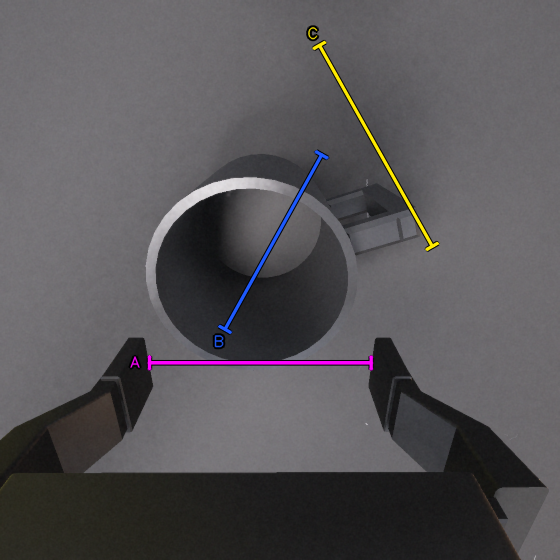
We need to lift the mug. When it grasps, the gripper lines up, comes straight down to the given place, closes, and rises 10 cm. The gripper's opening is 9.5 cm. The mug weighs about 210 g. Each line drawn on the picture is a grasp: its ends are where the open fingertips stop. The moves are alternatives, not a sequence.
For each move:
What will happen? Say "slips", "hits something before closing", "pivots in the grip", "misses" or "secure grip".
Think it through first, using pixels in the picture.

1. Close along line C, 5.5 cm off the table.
Open fingertips: (319, 45) and (432, 246)
Way in: clear.
The fingers overlap it by 2.3 cm from their tips.
Width at the pads: 1.1 cm
Once gripped, the pads press on it head-on.
Weight: about 210 g
Center of mass: (270, 238), 5.6 cm horizontally from the middle of where it's gripped
The pads can hold that.
Answer: secure grip

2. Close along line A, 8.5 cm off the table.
Open fingertips: (149, 362) and (371, 362)
Way in: clear.
The fingers overlap it by 0.6 cm from their tips.
They meet a corner or a slope.
That's too steep for friction to hold.
Answer: slips
